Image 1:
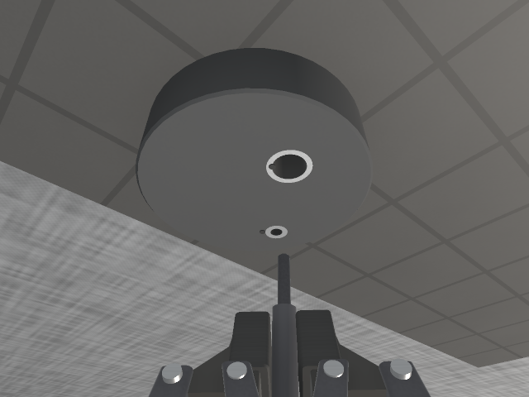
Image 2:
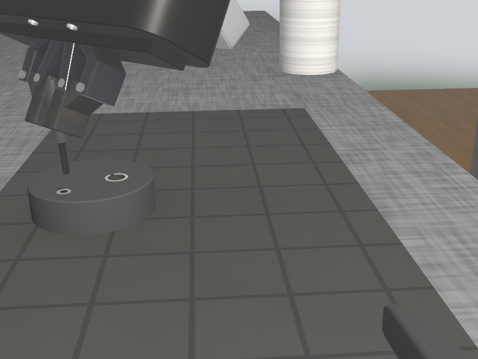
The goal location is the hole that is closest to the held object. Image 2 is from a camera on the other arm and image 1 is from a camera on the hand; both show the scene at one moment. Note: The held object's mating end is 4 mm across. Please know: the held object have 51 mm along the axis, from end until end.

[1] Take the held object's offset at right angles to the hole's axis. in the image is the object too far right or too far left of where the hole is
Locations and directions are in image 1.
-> too far right
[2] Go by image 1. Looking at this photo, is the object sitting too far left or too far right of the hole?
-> It's sitting too far right.
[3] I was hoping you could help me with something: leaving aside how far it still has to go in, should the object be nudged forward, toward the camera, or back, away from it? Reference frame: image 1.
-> back
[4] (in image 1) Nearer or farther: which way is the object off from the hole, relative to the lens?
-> Nearer
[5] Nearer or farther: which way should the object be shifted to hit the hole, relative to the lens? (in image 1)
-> Farther
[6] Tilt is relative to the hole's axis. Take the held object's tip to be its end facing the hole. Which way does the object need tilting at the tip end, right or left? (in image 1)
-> Left
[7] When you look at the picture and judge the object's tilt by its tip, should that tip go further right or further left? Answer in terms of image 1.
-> The tip should go further left.
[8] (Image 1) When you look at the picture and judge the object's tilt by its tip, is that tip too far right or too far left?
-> The tip is too far right.
